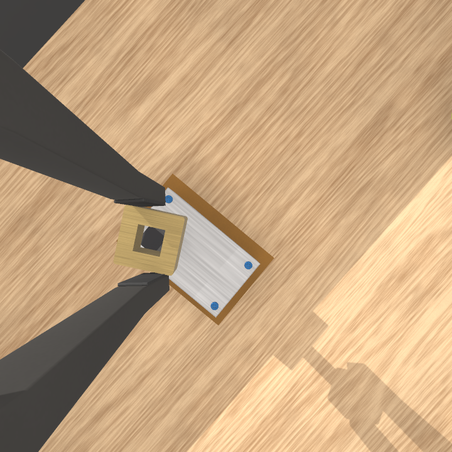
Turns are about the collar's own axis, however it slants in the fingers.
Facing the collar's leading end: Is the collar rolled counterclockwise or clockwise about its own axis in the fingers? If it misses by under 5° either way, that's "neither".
Counterclockwise
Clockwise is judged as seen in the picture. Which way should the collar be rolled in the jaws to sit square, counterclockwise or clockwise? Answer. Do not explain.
Counterclockwise
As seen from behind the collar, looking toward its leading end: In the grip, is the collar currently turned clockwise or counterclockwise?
Clockwise
